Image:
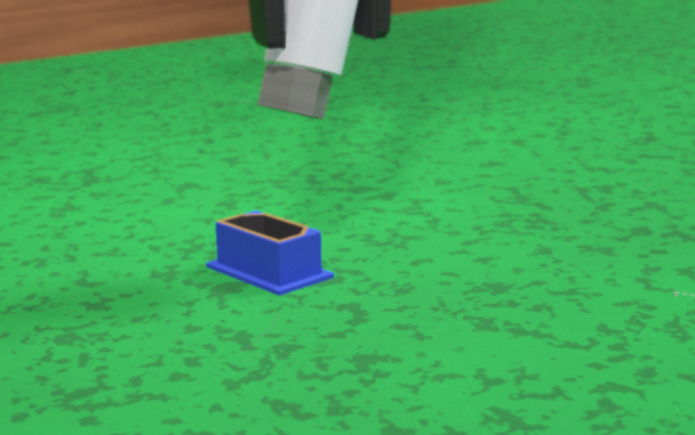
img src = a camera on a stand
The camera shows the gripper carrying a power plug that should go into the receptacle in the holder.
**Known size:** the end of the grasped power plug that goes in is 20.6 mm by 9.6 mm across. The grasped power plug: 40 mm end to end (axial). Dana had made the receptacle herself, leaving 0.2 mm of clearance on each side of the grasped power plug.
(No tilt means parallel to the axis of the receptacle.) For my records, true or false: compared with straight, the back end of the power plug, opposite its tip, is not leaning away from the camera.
False

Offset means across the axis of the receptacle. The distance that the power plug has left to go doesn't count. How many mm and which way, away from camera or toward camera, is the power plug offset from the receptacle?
2.1 mm toward the camera.

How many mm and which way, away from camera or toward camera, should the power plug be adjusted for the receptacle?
2.1 mm away from the camera.

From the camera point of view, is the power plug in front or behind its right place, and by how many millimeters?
In front, 2.1 mm

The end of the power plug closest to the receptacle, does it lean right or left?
It leans left.

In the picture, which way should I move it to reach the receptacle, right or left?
left
